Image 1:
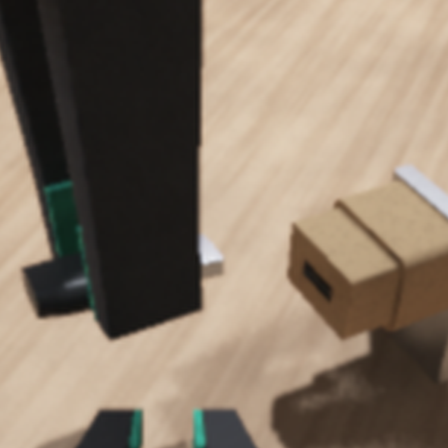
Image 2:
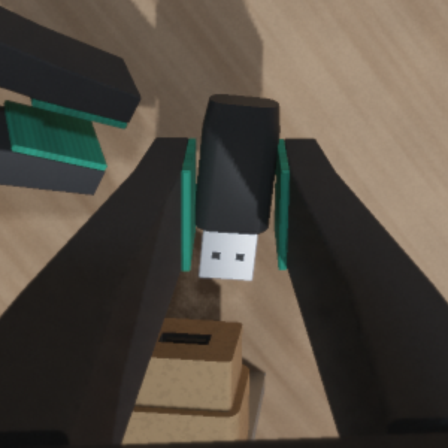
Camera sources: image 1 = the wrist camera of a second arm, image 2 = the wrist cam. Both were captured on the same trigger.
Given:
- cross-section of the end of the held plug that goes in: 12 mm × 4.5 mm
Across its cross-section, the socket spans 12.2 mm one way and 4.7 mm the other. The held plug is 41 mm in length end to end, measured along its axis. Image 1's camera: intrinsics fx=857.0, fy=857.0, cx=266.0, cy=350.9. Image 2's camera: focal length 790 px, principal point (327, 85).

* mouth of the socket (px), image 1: (317, 281)
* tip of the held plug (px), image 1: (214, 254)
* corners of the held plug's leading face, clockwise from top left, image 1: (204, 233), (224, 257), (224, 275), (204, 251)
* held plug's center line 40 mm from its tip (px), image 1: (35, 291)
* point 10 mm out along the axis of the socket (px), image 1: (280, 293)
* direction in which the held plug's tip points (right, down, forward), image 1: [0.91, -0.23, 0.35]
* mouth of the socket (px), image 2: (185, 338)
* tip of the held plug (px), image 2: (225, 274)
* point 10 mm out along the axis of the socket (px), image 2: (185, 300)
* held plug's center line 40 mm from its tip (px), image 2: (244, 106)
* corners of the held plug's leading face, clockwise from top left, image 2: (199, 267), (252, 271), (252, 281), (198, 277)
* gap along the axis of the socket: 21.3 mm
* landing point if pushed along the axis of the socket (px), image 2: (224, 358)
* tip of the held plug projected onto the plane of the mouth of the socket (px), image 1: (295, 228)
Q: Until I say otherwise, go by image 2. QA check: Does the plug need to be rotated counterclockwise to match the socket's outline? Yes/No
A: No
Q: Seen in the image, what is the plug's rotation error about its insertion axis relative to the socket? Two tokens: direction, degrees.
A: anticlockwise 9
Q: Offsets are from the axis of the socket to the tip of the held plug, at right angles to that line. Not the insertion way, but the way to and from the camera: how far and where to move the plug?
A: 9.6 mm farther from the camera
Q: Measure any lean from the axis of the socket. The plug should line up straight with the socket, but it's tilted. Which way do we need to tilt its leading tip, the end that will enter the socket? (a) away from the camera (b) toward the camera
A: b
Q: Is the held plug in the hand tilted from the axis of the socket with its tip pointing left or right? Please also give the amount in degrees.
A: left, 5°
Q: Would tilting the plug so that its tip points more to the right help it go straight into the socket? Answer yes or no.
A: yes
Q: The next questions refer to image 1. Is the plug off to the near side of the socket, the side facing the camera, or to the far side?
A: far
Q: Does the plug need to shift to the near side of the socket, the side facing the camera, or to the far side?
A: near
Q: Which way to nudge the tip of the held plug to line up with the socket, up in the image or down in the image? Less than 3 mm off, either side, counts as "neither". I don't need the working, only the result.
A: down
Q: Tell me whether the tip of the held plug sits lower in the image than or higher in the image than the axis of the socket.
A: higher
